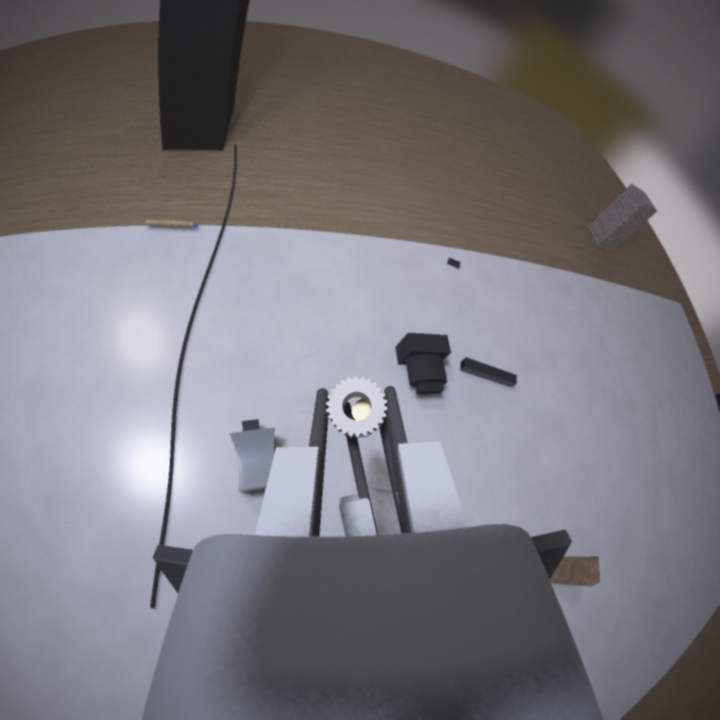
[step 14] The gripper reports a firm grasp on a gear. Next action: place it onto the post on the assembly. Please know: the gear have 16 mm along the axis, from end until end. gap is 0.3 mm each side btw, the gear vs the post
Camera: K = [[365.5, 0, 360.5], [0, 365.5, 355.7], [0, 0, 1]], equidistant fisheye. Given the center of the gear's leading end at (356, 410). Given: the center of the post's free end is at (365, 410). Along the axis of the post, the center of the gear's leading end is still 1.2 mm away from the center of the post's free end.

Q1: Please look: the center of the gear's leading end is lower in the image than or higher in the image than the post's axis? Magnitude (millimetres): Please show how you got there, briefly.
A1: Leading end at (356, 410), post at (365, 410)
Gap along the axis ≈ 1.2 mm
Pushed straight on, it lands at (356, 410)
Its miss has a component of 0.2 px toward the bottom of the picture
Scale that way ≈ 1.92 px/mm
Offset = 0.2 / 1.92 = 0.1 mm
Answer: 0.1 mm lower

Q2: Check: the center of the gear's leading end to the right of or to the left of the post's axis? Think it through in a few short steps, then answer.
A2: Leading end at (356, 410), post at (365, 410)
Gap along the axis ≈ 1.2 mm
Pushed straight on, it lands at (356, 410)
Its miss has a component of 8.2 px to the left
Scale that way ≈ 1.94 px/mm
Offset = 8.2 / 1.94 = 4.2 mm
Answer: left
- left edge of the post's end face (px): (352, 410)
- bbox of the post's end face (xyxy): [352, 398, 377, 423]
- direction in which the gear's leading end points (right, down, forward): [0.00, 0.28, 0.96]
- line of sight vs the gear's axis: 8°
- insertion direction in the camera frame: [-0.01, 0.28, 0.96]
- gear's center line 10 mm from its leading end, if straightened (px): (356, 407)
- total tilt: 0°
